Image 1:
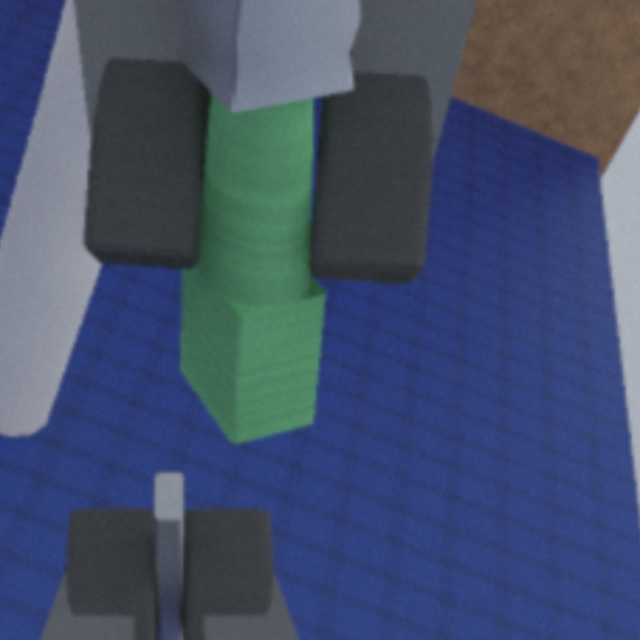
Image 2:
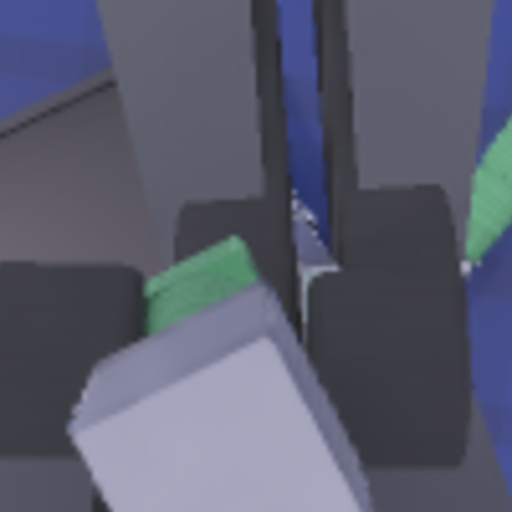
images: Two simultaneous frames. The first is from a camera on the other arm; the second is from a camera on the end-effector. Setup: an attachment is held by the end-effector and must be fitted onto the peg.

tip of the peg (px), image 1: (169, 496)
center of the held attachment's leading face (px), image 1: (245, 397)
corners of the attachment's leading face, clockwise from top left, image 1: (178, 370), (256, 350), (315, 425), (232, 447)
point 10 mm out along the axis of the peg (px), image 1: (169, 414)
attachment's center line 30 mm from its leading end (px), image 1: (262, 88)
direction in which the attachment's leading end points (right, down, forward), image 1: [-0.01, 0.74, 0.67]
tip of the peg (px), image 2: (325, 315)
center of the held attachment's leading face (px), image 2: (226, 345)
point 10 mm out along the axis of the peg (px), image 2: (332, 329)
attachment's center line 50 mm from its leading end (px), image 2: (223, 462)
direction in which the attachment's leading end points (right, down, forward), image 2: [-0.01, -0.09, 1.00]
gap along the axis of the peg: 12 mm
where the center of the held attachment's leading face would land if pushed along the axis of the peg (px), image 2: (224, 328)
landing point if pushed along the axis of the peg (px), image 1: (241, 493)

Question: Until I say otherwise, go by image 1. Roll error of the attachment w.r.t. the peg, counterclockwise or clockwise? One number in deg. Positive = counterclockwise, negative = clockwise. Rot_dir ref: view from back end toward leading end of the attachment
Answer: 23

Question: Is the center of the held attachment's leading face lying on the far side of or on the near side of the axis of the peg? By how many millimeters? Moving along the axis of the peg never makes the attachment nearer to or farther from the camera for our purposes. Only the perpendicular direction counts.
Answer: far side, 1 mm

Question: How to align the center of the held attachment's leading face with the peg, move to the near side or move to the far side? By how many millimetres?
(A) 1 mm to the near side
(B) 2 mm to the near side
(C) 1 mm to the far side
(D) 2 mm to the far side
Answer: A

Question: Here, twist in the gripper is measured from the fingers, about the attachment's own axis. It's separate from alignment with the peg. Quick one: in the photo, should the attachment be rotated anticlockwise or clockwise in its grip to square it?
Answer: It should be rotated clockwise in its grip.

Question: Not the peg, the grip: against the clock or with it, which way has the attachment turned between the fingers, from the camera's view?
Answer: against
